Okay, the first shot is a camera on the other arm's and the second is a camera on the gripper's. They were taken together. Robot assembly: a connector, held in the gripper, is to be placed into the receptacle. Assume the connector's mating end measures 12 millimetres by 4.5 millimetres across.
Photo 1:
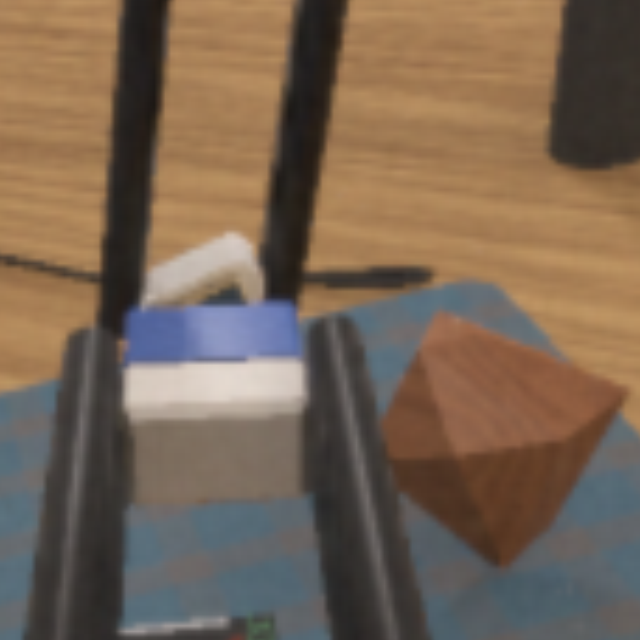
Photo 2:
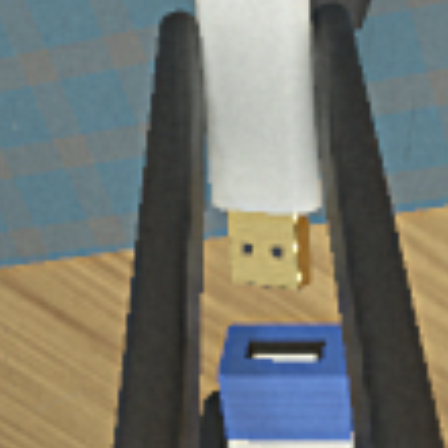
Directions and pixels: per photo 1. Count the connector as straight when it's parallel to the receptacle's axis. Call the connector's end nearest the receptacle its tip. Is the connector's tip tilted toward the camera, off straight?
Yes.
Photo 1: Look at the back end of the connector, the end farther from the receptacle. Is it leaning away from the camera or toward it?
Away
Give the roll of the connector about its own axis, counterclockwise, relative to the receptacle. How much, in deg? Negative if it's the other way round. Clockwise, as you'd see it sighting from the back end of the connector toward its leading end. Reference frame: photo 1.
-22
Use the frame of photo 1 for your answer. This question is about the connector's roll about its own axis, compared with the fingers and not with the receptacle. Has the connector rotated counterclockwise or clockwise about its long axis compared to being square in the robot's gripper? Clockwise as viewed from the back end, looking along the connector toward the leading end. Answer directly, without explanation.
Clockwise
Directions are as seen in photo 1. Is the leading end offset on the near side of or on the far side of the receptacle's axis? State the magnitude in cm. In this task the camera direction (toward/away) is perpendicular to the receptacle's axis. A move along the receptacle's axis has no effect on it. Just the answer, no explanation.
0.1 cm to the far side
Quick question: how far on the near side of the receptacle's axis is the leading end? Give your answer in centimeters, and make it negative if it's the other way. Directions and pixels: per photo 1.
-0.1
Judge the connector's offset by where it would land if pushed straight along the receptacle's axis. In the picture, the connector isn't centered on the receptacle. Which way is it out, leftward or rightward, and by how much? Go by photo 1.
Leftward, 1 mm
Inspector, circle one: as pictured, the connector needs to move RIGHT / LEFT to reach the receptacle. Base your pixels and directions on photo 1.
Right
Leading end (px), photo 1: (202, 316)
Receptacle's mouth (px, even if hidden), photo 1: (212, 353)
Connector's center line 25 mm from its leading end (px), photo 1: (200, 290)
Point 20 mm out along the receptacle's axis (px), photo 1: (209, 282)
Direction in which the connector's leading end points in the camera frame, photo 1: [0.02, 0.20, -0.98]
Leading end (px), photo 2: (272, 282)
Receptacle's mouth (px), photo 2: (285, 349)
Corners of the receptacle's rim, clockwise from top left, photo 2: (248, 339), (325, 339), (323, 359), (244, 359)
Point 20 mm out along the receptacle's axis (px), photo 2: (273, 242)
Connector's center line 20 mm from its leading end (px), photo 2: (262, 154)
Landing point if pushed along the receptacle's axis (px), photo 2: (279, 345)
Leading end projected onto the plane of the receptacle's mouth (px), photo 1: (204, 361)
